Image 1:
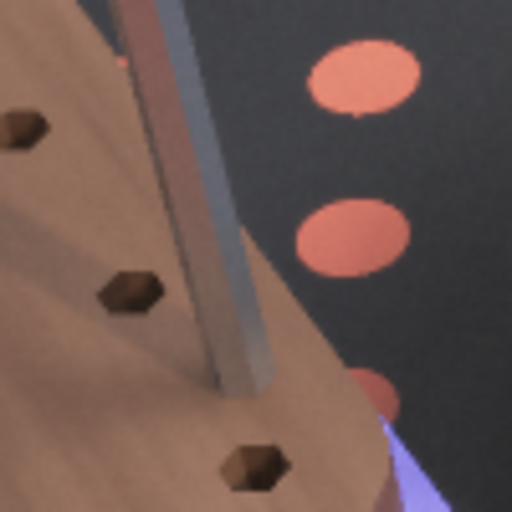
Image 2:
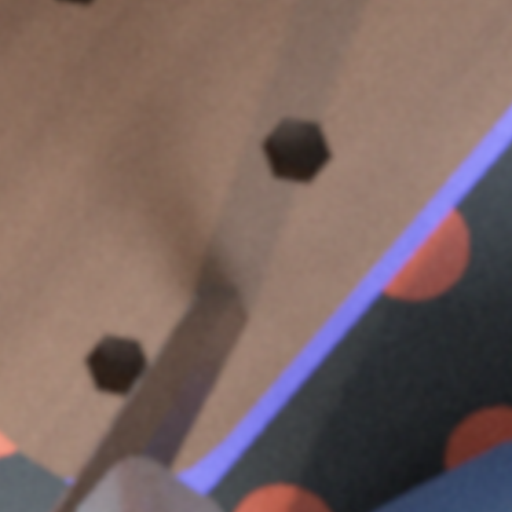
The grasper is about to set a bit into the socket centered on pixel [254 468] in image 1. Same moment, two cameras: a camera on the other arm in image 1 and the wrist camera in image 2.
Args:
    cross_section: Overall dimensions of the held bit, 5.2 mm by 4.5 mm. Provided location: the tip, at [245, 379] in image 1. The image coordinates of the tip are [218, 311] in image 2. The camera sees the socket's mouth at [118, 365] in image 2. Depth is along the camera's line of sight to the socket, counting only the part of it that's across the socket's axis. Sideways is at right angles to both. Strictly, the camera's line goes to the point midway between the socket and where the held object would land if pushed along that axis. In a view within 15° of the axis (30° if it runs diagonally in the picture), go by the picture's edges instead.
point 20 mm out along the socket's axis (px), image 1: [204, 271]
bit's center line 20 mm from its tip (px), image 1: [193, 183]
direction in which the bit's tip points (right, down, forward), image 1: [0.06, 0.60, 0.80]
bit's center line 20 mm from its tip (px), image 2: [179, 377]
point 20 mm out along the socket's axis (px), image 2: [68, 439]
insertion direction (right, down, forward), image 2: [0.20, -0.17, 0.97]
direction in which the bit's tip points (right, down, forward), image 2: [0.20, -0.16, 0.96]
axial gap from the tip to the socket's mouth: 0.2 mm
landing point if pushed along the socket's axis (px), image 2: [219, 310]
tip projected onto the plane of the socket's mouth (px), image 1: [245, 381]
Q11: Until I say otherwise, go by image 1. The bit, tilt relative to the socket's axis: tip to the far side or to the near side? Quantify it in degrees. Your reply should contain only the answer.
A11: 0°
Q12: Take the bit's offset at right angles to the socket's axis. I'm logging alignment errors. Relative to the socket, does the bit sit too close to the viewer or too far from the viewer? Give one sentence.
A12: It sits too far from the viewer.
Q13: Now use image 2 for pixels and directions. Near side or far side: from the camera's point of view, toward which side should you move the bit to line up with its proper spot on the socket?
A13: Far side
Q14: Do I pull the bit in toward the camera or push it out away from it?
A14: Push it out away from the camera, 8.5 mm.
